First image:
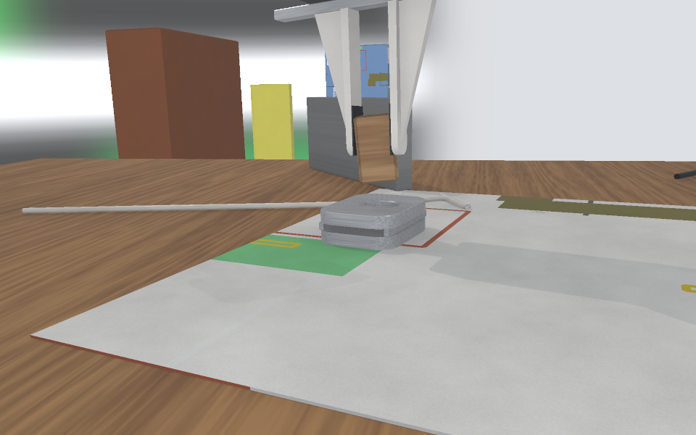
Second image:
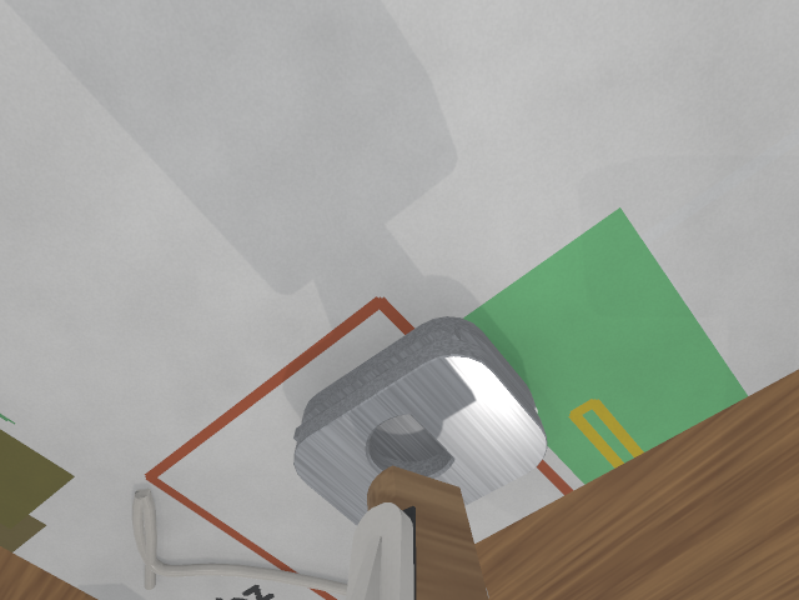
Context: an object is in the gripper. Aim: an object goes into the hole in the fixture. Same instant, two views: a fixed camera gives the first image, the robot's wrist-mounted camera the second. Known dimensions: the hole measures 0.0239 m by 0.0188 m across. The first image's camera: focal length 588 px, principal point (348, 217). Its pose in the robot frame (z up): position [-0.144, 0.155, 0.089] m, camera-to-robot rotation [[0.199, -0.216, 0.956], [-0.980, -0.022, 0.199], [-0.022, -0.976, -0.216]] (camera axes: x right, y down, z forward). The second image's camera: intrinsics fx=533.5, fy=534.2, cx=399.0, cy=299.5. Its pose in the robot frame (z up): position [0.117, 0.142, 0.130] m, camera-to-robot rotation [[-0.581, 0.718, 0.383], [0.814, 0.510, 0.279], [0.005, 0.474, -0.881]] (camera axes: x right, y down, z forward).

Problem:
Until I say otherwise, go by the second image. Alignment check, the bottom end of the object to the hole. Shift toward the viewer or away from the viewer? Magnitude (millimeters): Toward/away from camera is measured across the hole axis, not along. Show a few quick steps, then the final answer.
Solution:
The second image: tip at (413, 491), hole at (411, 450)
The first image: tip at (379, 180), hole at (379, 204)
Let g be the gap along the axis, d the offset away from the second image's camera, and s the offset to the right in the second image
s ≈ 0.1 mm
In the second image it looks 10.0 mm out along the axis: 0.69 g + 0.72 d = 10.0
In the first image it looks 14.2 mm out along the axis: 0.98 g + 0.17 d - 0.09 s = 14.2
Solving: g = 14.5 mm, d = 0.0 mm
Answer: 0.0 mm
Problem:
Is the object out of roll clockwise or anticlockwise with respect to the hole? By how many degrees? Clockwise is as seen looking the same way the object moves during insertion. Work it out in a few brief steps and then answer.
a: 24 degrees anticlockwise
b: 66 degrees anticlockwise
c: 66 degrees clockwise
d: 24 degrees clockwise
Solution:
Across its tip, its midline runs from (376, 479) to (448, 502)
Matched to the hole, that would run from (387, 468) to (437, 511)
So it's rolled about 24° anticlockwise
Answer: a
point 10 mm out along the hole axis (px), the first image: (379, 187)
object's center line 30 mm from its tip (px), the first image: (374, 130)
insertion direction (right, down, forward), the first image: [0.02, 0.98, 0.22]
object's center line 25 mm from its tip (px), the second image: (427, 583)
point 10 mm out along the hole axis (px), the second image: (412, 477)
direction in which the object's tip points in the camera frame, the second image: [-0.10, -0.47, 0.88]
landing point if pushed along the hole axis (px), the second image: (411, 449)
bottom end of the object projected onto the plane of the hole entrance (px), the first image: (379, 204)
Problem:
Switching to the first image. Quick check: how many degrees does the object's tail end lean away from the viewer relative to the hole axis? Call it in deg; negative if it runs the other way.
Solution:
-3
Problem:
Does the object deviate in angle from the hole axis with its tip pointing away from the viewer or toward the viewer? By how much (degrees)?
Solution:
away, 3 degrees
